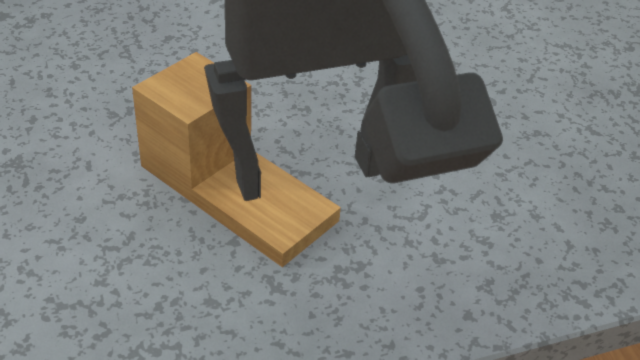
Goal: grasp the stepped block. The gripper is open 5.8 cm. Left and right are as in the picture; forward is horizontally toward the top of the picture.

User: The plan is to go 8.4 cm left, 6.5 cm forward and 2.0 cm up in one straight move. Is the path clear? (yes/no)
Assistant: yes
